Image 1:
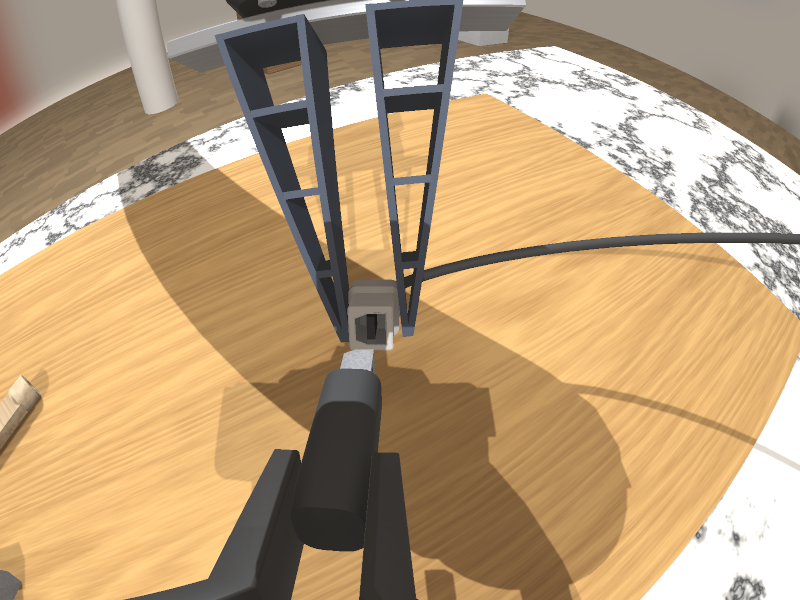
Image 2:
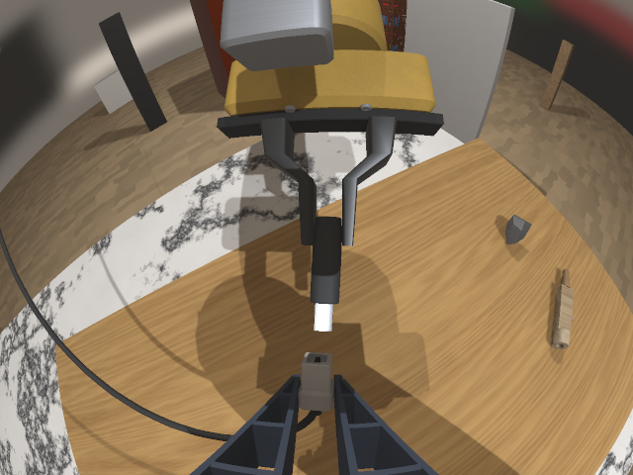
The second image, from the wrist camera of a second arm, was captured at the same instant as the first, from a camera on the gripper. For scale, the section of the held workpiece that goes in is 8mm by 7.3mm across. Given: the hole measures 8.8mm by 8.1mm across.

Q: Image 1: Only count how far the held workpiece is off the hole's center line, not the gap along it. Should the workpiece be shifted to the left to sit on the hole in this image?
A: No

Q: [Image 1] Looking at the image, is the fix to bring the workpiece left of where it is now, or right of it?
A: The fix is to bring it right.

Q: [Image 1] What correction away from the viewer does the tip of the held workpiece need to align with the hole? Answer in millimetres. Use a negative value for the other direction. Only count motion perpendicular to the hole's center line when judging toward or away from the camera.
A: -4

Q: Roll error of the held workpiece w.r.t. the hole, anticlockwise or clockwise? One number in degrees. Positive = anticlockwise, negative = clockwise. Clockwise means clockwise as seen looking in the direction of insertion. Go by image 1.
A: 0

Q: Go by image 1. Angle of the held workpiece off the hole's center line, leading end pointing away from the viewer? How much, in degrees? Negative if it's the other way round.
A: -8

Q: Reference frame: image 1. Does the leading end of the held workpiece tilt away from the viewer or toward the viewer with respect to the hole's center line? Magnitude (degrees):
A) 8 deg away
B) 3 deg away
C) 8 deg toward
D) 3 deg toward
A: C
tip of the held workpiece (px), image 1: (359, 362)
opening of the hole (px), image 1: (370, 329)
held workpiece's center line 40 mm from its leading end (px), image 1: (335, 493)
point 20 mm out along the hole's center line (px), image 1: (364, 362)
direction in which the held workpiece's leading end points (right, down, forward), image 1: [0.03, -0.43, 0.90]
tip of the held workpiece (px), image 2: (323, 329)
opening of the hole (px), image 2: (317, 358)
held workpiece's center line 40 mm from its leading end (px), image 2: (327, 237)
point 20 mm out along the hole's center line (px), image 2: (318, 314)
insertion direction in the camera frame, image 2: [-0.01, 1.00, -0.01]
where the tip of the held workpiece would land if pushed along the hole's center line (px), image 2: (322, 354)
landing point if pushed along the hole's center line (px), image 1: (363, 343)

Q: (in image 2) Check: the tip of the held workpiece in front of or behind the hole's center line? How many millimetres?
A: behind, 4 mm

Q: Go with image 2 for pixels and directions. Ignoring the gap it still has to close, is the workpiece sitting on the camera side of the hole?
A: No
